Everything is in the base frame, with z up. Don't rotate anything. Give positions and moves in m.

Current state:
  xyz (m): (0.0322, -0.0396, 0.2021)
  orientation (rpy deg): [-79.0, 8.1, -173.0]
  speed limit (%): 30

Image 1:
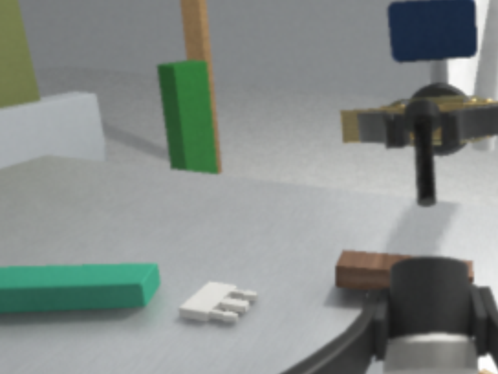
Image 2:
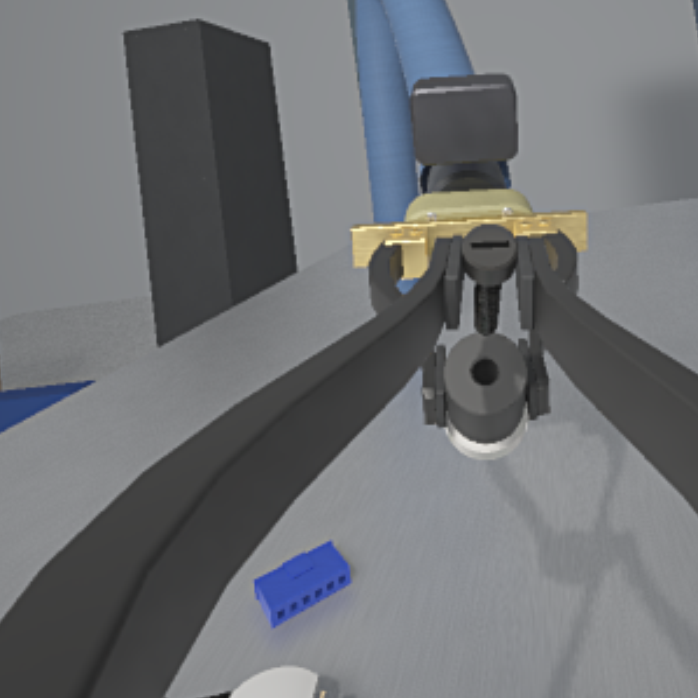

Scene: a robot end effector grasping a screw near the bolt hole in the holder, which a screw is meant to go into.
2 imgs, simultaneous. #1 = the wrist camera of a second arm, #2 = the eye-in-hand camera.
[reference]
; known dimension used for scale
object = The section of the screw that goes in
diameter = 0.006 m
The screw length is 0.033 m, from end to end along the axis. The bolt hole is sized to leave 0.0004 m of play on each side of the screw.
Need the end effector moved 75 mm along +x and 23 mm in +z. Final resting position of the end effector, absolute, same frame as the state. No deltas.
(0.1072, -0.0396, 0.2251)
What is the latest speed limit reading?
30%
